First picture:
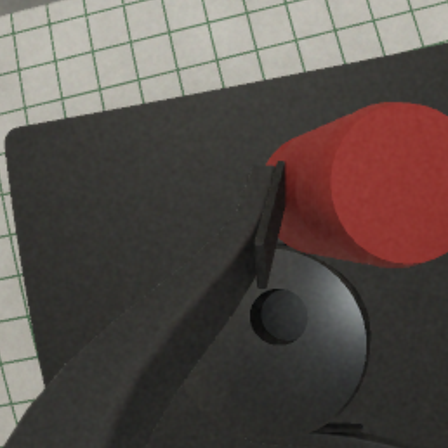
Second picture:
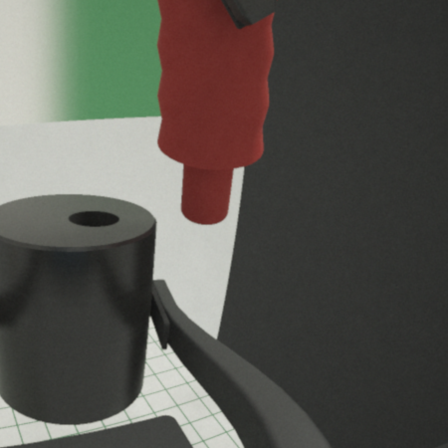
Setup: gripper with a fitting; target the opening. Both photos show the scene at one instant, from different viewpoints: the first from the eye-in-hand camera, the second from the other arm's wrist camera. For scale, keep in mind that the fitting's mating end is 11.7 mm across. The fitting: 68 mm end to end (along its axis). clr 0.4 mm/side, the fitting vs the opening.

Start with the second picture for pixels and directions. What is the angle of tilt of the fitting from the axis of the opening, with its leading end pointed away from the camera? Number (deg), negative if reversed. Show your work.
If it were straight, the fitting would be seen about 74° from end-on
It's seen about 55° from end-on
Its rear end leans 74 - 55 = 19° nearer to the camera, so its leading end points further from the camera
=> 19
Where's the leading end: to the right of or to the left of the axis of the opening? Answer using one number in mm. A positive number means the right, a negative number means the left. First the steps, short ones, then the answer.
Leading end at (204, 211), opening at (93, 218)
Gap along the axis ≈ 2.9 mm
Pushed straight in, it lands at (203, 222)
Its miss has a component of 110.0 px to the right
Scale that way ≈ 4.11 px/mm
Offset = 110.0 / 4.11 = 26.8 mm
=> 26.8
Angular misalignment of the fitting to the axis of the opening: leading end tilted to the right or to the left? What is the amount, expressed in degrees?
right, 1°
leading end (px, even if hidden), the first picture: (298, 195)
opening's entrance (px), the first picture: (278, 317)
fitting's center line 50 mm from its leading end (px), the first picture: (369, 188)
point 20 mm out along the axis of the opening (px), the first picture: (266, 320)
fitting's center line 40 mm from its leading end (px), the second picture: (215, 47)
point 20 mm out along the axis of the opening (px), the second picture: (95, 136)
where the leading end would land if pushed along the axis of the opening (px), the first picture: (300, 197)
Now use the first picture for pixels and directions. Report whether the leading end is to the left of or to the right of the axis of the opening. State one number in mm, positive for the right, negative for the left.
4.2
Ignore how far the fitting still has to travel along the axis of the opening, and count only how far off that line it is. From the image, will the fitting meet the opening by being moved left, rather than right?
Yes
